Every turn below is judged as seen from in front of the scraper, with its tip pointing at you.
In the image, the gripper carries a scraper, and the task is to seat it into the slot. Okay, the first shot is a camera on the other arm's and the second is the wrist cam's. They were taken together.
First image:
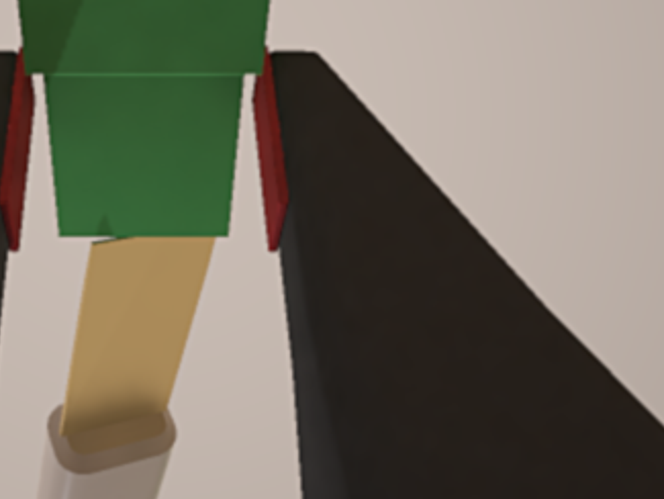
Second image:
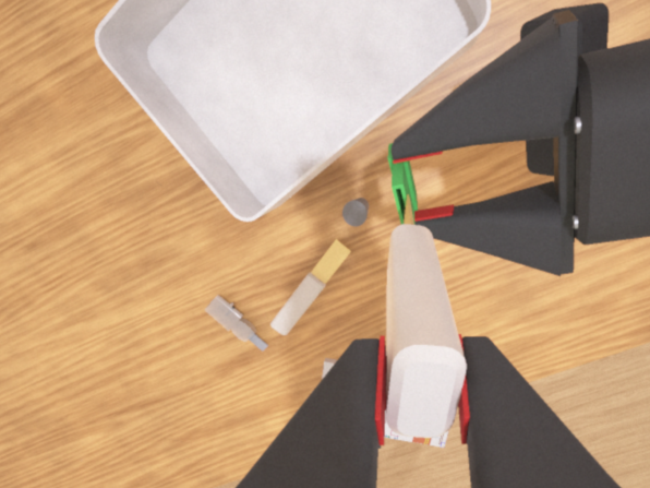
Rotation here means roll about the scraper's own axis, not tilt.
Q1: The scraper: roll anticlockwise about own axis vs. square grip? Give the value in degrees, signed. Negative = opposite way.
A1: 9
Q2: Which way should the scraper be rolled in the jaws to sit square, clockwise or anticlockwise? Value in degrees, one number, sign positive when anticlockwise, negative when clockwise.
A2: -9
